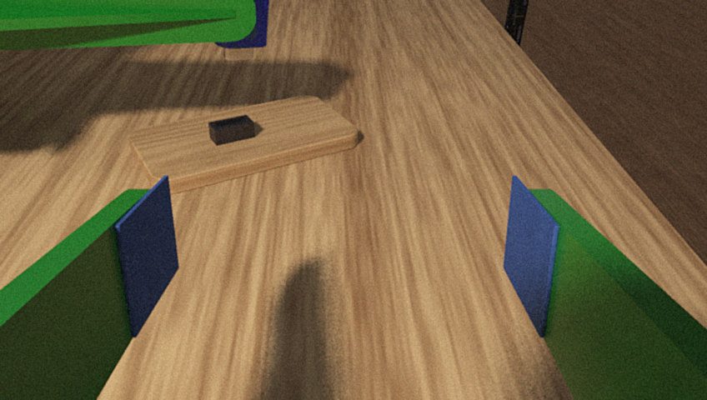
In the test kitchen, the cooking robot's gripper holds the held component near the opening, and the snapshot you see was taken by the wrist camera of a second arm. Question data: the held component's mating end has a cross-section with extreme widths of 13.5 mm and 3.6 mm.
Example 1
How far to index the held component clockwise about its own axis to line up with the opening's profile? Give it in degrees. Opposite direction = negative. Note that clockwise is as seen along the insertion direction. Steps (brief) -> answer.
Across its lower end, its midline runs from (225, 59) to (252, 57)
Matched to the opening, that would run from (224, 59) to (252, 57)
So it's rolled about 2° counterclockwise
Answer: 2
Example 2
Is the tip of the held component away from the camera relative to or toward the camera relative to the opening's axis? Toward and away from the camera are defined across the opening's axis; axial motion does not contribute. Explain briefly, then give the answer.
Lower end at (238, 58), opening at (231, 121)
Gap along the axis ≈ 28.8 mm
Pushed straight in, it lands at (243, 118)
Its miss has a component of 2.7 px away from the camera
Scale that way ≈ 0.95 px/mm
Offset = 2.7 / 0.95 = 2.8 mm
Answer: away
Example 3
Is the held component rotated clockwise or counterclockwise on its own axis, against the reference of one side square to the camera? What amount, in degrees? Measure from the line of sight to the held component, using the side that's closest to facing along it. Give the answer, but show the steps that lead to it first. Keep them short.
Across its lower end, its midline runs from (225, 59) to (252, 57)
Square to the camera, that would run from (224, 57) to (253, 59)
So it's rolled about 25° counterclockwise
Answer: 25° counterclockwise
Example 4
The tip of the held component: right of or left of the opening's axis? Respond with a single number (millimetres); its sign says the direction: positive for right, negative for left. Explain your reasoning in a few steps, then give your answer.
Lower end at (238, 58), opening at (231, 121)
Gap along the axis ≈ 28.8 mm
Pushed straight in, it lands at (243, 118)
Its miss has a component of 12.3 px right
Scale that way ≈ 2.21 px/mm
Offset = 12.3 / 2.21 = 5.6 mm
Answer: 5.6
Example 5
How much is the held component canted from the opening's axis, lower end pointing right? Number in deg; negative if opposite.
-6
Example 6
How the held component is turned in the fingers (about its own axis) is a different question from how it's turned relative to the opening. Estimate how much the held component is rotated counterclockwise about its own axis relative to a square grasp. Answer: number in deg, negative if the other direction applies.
25
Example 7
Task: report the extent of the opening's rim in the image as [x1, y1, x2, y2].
[215, 117, 246, 126]
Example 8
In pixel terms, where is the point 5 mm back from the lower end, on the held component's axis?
(239, 47)
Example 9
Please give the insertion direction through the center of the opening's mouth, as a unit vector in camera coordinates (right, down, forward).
[-0.04, 0.83, 0.55]
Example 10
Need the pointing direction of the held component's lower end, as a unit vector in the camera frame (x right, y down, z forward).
[-0.14, 0.84, 0.52]
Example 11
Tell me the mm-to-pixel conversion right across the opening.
2.2
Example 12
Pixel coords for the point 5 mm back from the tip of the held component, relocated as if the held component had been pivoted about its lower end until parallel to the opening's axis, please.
(237, 47)
